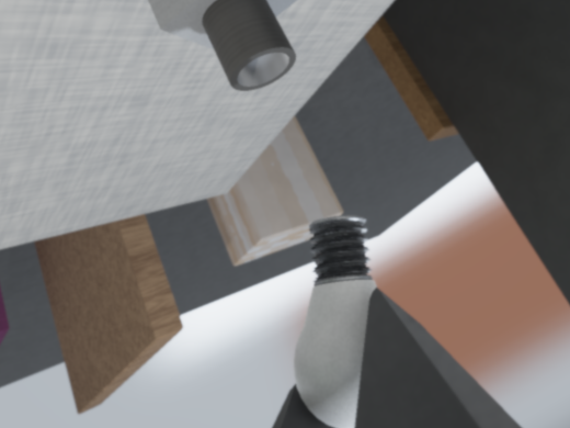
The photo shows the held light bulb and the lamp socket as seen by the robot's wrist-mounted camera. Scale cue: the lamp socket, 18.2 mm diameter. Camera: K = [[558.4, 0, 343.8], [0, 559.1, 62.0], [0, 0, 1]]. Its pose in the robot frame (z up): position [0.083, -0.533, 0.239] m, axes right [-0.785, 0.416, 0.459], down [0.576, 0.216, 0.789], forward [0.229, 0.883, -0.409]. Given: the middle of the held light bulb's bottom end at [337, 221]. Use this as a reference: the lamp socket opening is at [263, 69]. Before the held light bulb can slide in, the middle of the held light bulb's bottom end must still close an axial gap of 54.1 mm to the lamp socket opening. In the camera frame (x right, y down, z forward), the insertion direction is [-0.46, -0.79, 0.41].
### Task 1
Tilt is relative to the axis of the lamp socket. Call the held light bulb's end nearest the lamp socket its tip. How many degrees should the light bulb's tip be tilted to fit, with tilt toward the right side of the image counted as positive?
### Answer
-21°

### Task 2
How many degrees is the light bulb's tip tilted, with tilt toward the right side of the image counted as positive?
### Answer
21°

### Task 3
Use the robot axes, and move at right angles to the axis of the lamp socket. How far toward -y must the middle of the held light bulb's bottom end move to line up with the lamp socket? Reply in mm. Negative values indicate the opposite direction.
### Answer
1

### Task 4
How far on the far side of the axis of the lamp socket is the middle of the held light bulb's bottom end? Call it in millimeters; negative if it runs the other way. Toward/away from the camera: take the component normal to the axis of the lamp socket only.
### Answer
1

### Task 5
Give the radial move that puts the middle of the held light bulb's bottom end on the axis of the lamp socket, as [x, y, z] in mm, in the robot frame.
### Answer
[-1.0, -0.6, 0.0]

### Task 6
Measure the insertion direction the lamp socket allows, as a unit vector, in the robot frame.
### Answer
[0.00, 0.00, -1.00]
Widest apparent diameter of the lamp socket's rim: 56 px
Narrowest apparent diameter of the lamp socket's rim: 26 px
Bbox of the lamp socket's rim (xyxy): [237, 52, 289, 86]
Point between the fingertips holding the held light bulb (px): [354, 353]
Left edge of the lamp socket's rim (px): [238, 82]
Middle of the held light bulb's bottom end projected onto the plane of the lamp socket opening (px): [262, 72]
